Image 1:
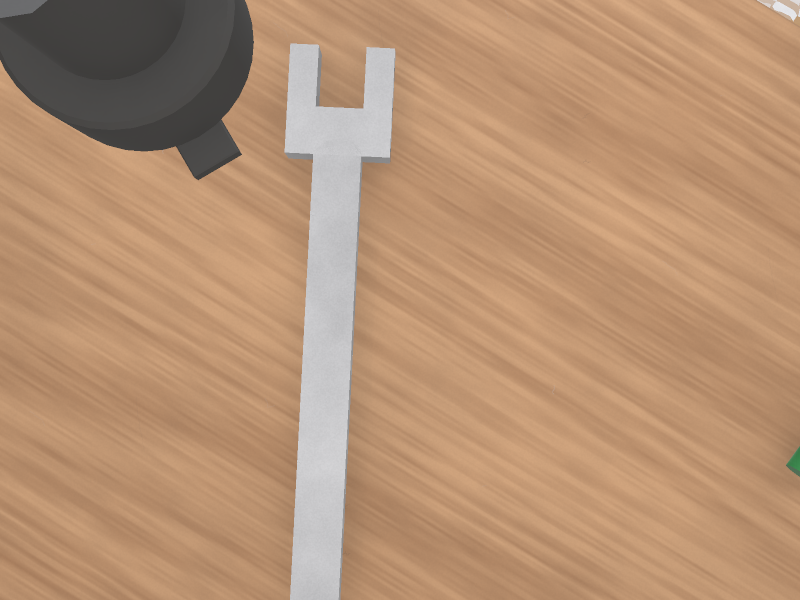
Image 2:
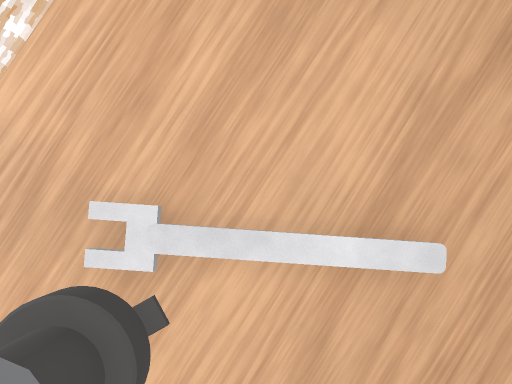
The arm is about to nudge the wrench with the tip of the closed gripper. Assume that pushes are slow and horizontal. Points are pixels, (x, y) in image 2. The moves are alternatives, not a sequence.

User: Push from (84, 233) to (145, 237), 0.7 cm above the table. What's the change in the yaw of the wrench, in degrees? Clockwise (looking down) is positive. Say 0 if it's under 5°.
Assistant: 0

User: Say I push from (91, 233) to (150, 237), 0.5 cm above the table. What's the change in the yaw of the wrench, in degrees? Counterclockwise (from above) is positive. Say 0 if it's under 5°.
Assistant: 0

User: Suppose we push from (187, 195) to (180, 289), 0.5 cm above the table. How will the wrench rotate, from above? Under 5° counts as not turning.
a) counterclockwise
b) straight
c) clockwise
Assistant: a

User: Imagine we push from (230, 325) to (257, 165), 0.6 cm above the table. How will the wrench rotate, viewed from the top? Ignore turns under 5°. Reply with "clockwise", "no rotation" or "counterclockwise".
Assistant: clockwise

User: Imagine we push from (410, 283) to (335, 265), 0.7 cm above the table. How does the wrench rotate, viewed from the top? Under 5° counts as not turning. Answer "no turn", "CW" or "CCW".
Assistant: no turn

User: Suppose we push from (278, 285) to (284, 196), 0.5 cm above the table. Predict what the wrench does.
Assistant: It slides, and turns counterclockwise by about 25° (seen from above).

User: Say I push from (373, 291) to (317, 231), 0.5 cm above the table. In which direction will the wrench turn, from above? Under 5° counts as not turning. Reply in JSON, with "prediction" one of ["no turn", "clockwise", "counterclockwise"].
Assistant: {"prediction": "counterclockwise"}

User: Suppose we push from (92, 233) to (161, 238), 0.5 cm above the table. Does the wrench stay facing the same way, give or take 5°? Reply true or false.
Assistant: true
